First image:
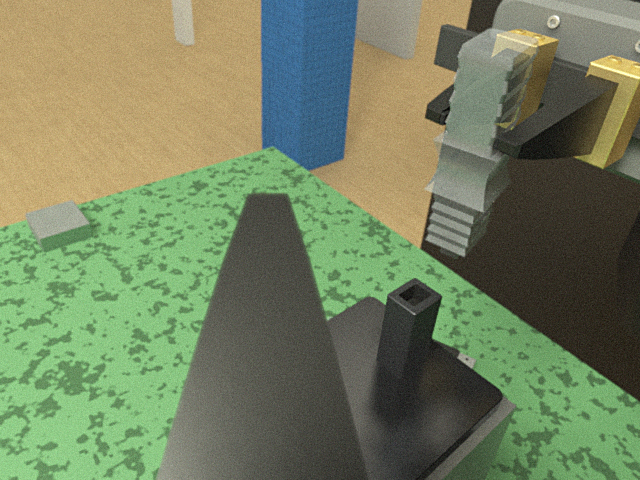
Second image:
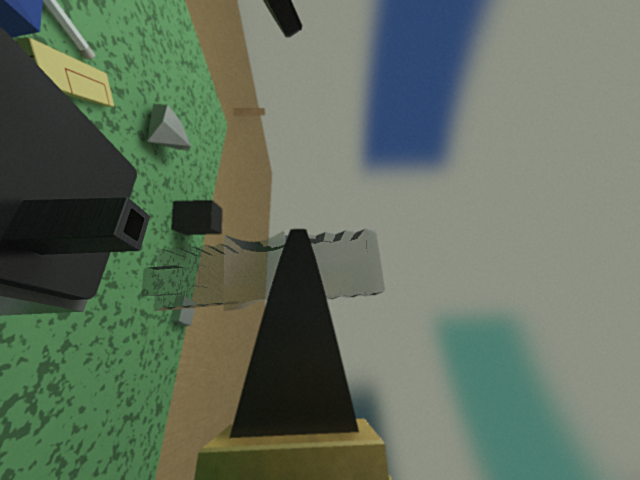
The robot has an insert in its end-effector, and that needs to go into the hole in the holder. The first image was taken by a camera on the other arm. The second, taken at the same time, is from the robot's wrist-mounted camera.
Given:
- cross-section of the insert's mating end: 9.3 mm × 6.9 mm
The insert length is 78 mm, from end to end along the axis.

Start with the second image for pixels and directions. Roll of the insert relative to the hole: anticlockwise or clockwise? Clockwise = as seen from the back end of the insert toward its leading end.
anticlockwise

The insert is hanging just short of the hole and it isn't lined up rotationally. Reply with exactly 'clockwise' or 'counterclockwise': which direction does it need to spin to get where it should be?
clockwise

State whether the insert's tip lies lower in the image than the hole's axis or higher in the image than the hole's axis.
lower

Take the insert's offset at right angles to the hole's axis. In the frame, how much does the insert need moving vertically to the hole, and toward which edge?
20.6 mm, toward the top edge

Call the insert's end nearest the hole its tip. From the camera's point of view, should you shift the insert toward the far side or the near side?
The far side

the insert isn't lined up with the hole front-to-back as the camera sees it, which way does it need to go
back, away from the camera

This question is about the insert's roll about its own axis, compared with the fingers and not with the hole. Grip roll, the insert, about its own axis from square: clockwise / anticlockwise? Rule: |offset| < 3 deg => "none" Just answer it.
anticlockwise

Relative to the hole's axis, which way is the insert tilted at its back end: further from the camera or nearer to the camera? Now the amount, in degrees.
further, 1 deg

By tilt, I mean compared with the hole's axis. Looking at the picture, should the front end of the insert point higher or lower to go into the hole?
higher

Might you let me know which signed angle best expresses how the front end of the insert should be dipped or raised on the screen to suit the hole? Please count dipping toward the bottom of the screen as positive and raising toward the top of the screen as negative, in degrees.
-2°
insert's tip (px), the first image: x=453, y=249
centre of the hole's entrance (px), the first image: x=415, y=294
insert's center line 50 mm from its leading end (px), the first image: x=480, y=130
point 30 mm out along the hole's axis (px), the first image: x=429, y=228
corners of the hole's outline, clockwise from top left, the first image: x=397, y=295, x=416, y=283, x=432, y=294, x=414, y=306
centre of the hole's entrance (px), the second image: x=134, y=224
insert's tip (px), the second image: x=148, y=282
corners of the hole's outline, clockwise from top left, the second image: x=131, y=207, x=144, y=218, x=137, y=241, x=122, y=232
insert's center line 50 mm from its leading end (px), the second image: x=295, y=269
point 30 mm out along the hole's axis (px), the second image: x=216, y=222
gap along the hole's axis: 9.5 mm
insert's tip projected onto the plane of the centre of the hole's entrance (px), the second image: x=119, y=283
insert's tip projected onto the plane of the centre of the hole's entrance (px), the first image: x=448, y=269
